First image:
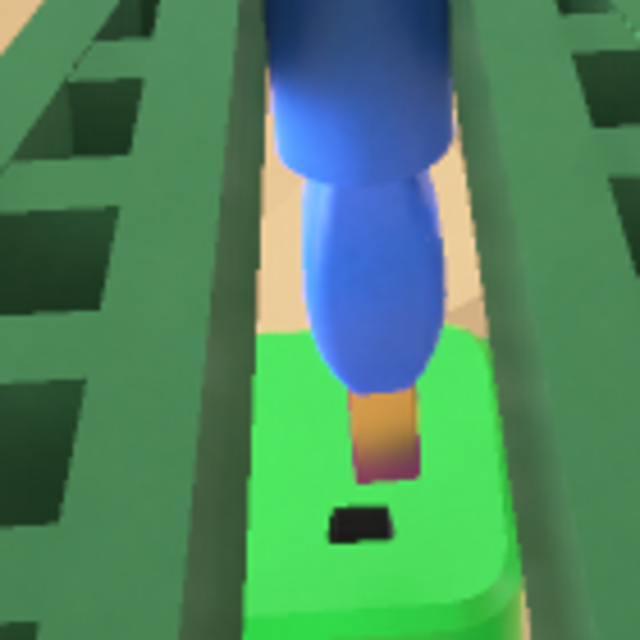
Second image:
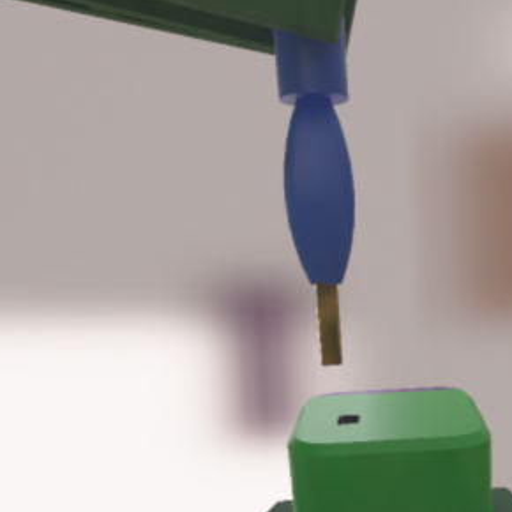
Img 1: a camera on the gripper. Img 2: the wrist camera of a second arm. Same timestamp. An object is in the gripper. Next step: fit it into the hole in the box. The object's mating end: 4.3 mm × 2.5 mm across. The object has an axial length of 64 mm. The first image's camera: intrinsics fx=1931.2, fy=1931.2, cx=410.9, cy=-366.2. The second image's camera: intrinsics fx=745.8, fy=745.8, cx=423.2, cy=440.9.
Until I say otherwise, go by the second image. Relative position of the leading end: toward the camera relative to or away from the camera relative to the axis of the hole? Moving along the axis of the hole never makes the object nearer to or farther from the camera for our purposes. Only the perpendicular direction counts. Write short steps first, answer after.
The second image: leading end at [332, 362], hole at [348, 419]
The first image: leading end at [386, 465], hole at [360, 523]
Let g be the gap along the axis, d the offset away from the second image's camera, and s the offset to the right in the second image
s ≈ -1.4 mm
In the second image it looks 6.8 mm out along the axis: 0.97 g + 0.26 d = 6.8
In the first image it looks 1.9 mm across the axis (right is positive): -1.0 d - 0.05 s = 1.9
Solving: g = 7.5 mm, d = -1.8 mm
So: Toward
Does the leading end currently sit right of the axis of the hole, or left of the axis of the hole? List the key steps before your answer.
Leading end at [332, 362], hole at [348, 419]
Gap along the axis ≈ 7.6 mm
Pushed straight in, it lands at [337, 424]
Its miss has a component of 11.8 px left
Scale that way ≈ 8.22 px/mm
Offset = 11.8 / 8.22 = 1.4 mm
So: Left
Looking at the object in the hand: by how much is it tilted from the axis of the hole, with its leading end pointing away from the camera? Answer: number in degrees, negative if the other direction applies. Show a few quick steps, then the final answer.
Leading end at [332, 362]
30 mm back along its center line: [312, 85]
If it were straight, that would be at [311, 84]
The difference has a component of 0.6 px away from the camera
At about 1.57 px/mm, that's 0.6 / 1.57 = 0.4 mm
Its back end leans asin(0.4 / 30) = 1° that way, so its leading end points toward the camera
So: -1
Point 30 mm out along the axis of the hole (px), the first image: [342, 199]
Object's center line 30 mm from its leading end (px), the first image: [363, 117]
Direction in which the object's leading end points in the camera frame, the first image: [0.04, 0.86, 0.50]
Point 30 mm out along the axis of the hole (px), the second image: [330, 161]
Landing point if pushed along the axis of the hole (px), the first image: [390, 540]
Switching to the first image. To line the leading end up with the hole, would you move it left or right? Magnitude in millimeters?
Left, 1.9 mm
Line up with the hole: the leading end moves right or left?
Left
